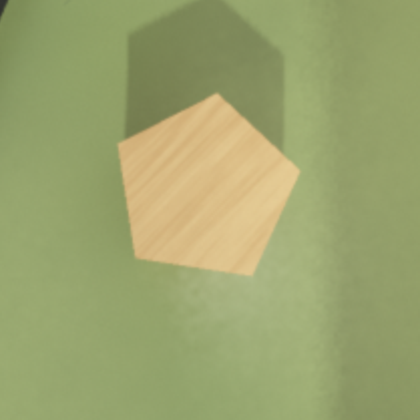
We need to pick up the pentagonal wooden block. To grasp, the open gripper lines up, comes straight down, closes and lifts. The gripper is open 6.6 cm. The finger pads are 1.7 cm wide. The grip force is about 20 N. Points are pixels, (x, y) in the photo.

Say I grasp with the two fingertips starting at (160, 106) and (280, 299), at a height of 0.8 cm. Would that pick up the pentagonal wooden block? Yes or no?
Yes
